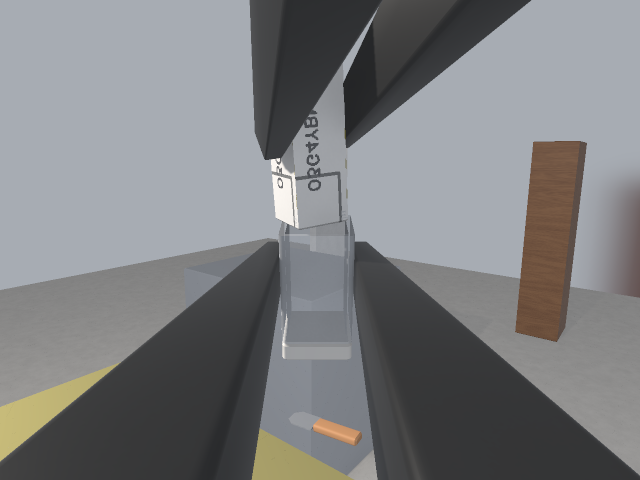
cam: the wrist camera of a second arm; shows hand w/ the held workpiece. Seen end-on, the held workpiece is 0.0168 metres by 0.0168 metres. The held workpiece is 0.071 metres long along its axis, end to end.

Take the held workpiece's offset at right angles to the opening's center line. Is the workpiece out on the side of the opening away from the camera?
Yes
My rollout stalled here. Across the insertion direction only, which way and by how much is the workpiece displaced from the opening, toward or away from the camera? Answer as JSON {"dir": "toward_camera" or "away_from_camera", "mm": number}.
{"dir": "away_from_camera", "mm": 2}
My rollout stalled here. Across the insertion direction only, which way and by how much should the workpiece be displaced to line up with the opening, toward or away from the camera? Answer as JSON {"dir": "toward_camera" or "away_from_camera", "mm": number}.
{"dir": "toward_camera", "mm": 2}
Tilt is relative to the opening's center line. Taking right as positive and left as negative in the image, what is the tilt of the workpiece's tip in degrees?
3°
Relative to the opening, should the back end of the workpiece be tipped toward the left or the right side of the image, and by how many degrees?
Toward the right side, 3 degrees
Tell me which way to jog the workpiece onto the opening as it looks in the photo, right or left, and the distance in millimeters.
Right, 2 millimeters
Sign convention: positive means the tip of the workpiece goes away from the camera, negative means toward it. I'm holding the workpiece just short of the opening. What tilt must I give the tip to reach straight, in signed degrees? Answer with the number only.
2
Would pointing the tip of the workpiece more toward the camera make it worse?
Yes
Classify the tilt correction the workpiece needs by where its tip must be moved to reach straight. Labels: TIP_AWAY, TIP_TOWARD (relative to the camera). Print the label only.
TIP_AWAY
